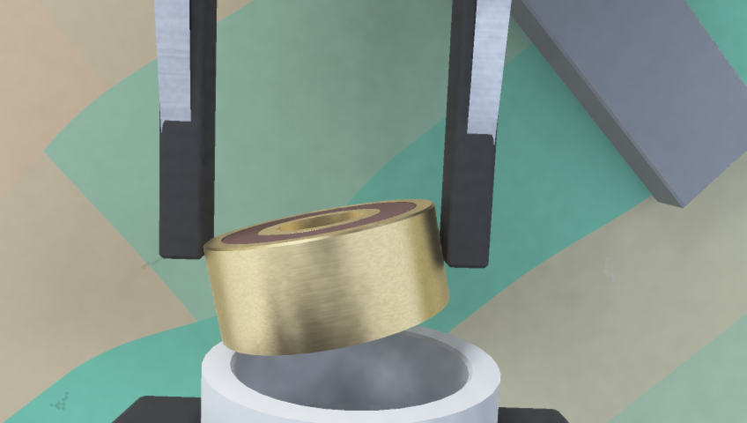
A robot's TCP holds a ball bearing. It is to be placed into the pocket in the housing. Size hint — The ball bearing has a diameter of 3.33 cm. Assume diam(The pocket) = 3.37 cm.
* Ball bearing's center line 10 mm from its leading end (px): (324, 246)
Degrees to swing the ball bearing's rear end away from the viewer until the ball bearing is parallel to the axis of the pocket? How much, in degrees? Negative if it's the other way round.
-1
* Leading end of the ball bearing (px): (336, 313)
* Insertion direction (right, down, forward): [-0.04, 0.99, 0.12]
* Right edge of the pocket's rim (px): (467, 363)
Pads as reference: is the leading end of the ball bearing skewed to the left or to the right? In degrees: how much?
Right, 12°
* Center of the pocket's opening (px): (352, 359)
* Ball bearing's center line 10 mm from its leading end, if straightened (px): (339, 245)
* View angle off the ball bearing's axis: 75°
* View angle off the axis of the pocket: 70°
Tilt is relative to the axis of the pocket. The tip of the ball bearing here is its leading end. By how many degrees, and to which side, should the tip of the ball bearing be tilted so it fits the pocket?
12° to the left
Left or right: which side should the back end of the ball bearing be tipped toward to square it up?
Right
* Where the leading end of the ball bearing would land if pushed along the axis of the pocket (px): (335, 355)
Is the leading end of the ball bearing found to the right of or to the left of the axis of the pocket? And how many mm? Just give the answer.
Left, 2.5 mm
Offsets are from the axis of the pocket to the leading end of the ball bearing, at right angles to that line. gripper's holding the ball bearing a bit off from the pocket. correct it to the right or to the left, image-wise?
to the right
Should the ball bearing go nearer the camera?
Yes
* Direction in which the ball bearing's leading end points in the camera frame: [0.17, 0.98, 0.11]
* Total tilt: 12°
